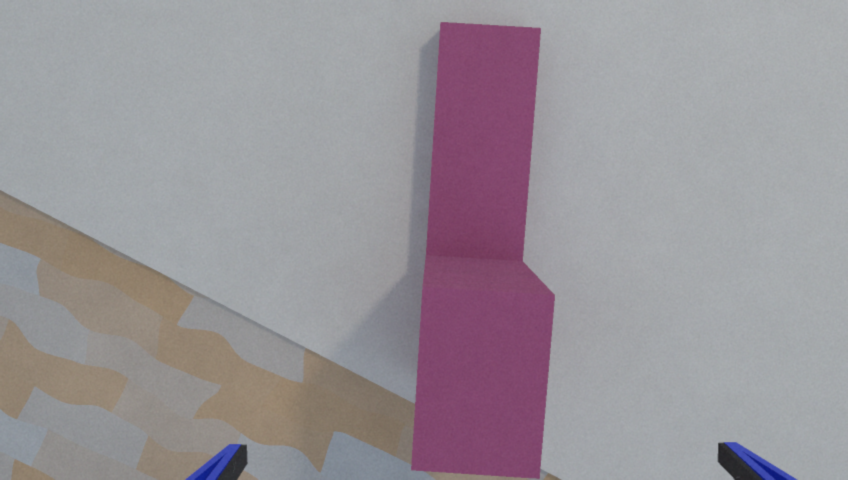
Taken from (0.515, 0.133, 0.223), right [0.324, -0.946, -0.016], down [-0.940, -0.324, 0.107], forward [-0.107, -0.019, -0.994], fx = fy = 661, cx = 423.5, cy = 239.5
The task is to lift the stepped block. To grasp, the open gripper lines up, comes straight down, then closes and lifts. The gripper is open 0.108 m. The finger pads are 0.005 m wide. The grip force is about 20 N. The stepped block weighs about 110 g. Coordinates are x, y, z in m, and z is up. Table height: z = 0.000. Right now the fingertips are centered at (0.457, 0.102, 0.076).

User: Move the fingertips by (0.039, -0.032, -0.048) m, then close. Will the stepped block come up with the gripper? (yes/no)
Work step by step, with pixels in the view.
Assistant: Open fingertips: (434, 300) and (800, 298)
Their height above the table: 0.028 m
Way in: a finger hits the stepped block at (430, 342).
Answer: no
